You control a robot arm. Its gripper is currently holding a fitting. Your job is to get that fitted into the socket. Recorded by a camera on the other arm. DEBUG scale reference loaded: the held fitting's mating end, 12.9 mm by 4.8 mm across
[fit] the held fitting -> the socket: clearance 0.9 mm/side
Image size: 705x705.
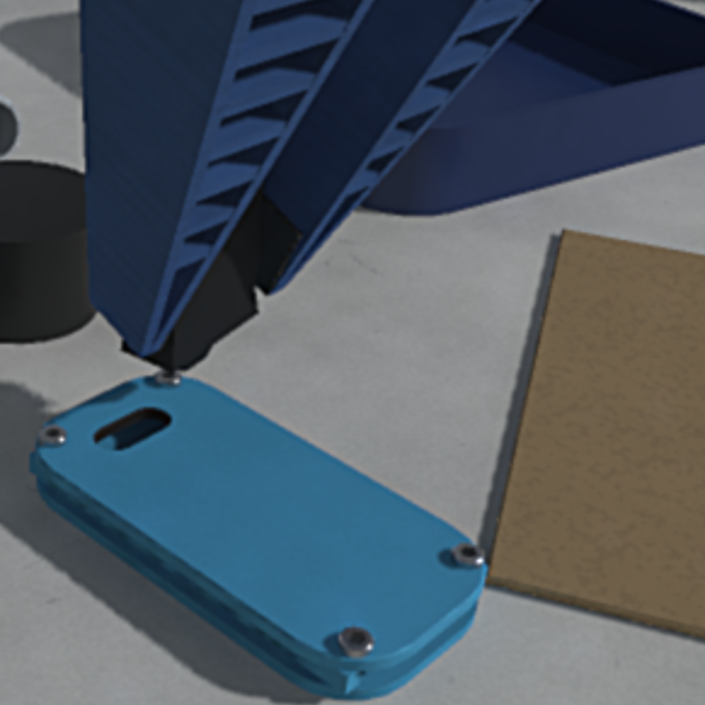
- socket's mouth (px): (133, 428)
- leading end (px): (191, 361)
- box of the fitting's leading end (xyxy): [174, 351, 207, 371]
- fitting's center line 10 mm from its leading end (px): (191, 311)
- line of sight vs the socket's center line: 55°
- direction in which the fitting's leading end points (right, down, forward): [0.00, 0.78, 0.63]
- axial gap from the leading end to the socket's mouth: 7 mm
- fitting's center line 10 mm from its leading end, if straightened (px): (194, 310)
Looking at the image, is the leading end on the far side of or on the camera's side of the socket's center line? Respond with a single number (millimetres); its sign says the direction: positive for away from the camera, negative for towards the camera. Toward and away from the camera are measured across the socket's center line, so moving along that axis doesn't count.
10
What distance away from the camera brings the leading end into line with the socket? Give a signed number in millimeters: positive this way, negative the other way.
-10
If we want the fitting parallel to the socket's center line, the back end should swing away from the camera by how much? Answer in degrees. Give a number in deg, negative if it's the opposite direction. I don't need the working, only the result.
1
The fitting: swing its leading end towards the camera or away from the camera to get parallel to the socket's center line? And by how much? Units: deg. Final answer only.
towards, 1°
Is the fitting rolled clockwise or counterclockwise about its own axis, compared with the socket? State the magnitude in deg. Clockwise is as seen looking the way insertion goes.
counterclockwise, 7°
